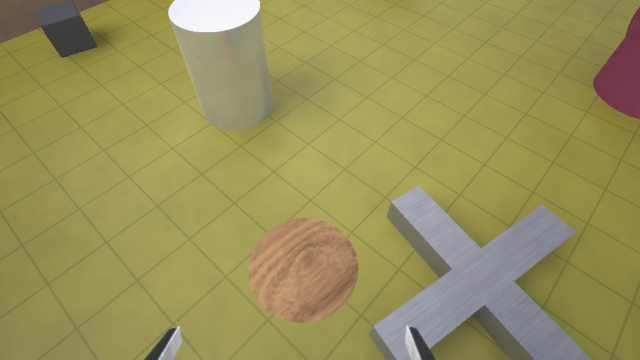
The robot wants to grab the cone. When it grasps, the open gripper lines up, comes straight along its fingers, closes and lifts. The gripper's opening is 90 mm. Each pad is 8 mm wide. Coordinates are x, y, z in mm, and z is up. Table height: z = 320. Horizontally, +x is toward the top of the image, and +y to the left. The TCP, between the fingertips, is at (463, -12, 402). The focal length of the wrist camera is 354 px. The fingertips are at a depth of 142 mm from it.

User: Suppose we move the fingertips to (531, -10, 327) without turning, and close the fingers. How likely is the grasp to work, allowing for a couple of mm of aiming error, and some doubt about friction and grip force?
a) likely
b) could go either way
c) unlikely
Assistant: c

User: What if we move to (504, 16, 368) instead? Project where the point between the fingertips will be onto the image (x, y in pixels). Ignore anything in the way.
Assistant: (250, 271)

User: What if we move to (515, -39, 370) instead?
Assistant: (350, 250)

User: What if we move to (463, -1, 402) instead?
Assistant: (267, 334)

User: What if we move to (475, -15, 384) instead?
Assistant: (304, 316)
